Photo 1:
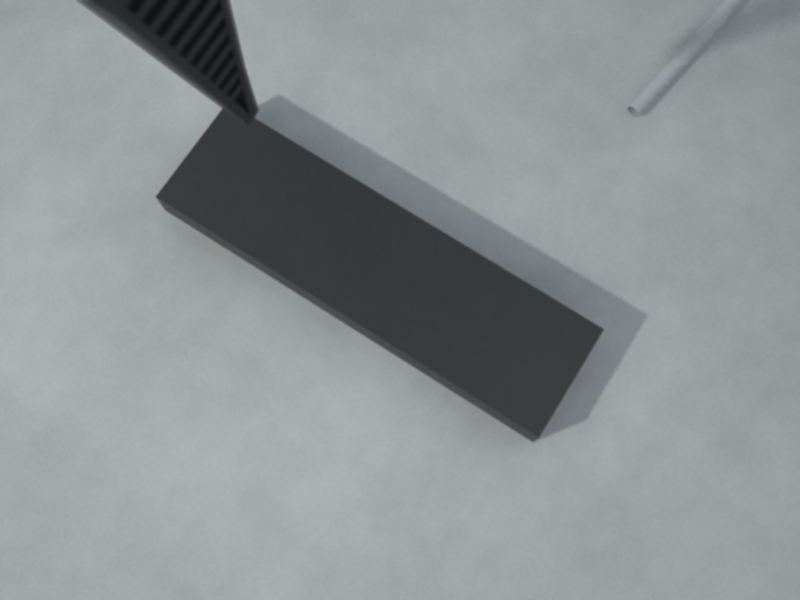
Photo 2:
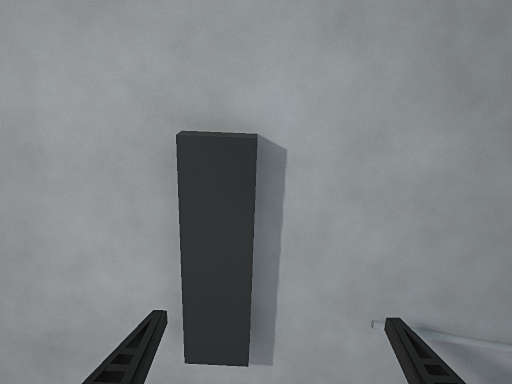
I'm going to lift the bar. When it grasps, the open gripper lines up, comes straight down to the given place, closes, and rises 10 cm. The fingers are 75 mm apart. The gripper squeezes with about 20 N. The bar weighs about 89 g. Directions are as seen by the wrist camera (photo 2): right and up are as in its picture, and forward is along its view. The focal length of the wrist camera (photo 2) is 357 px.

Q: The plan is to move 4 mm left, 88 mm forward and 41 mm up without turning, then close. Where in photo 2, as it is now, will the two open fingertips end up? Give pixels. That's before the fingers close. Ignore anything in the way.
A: (197, 195) and (324, 198)

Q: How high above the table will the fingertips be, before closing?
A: 9 mm

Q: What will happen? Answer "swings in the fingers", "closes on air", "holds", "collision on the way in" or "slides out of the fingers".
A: collision on the way in

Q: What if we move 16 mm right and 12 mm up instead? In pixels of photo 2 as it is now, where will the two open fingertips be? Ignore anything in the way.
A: (213, 281) and (431, 288)

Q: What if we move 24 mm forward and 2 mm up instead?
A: (181, 290) and (362, 295)
